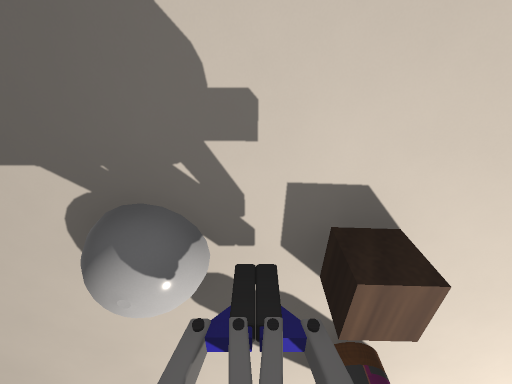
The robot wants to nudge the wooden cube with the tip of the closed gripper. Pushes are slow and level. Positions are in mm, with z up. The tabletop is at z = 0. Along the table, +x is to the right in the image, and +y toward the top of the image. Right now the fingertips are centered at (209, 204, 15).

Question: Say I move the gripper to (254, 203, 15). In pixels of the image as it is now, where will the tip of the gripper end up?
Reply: (343, 274)

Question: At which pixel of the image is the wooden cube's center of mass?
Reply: (371, 280)

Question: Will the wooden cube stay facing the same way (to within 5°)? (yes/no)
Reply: yes

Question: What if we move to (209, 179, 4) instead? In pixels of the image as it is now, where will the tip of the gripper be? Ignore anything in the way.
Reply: (256, 287)

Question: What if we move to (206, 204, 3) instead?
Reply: (249, 255)

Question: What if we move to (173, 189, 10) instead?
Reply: (192, 284)
